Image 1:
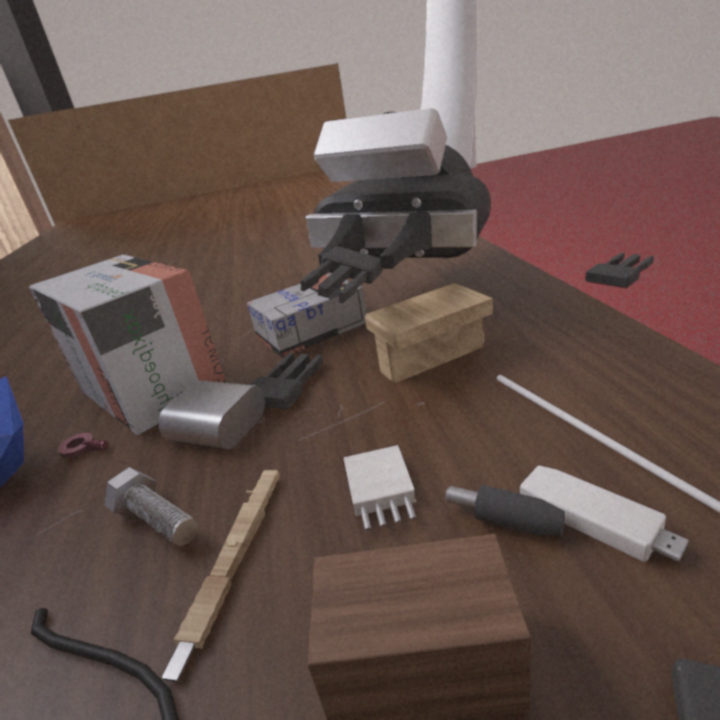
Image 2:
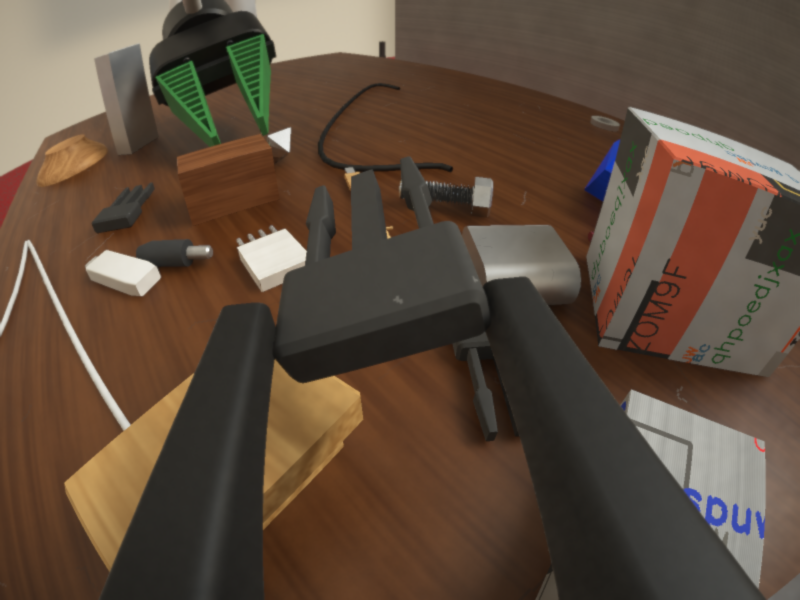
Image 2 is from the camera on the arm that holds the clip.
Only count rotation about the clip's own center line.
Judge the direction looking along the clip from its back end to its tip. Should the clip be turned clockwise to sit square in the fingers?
Yes
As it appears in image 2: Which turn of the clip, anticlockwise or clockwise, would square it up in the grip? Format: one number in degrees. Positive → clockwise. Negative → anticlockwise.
15
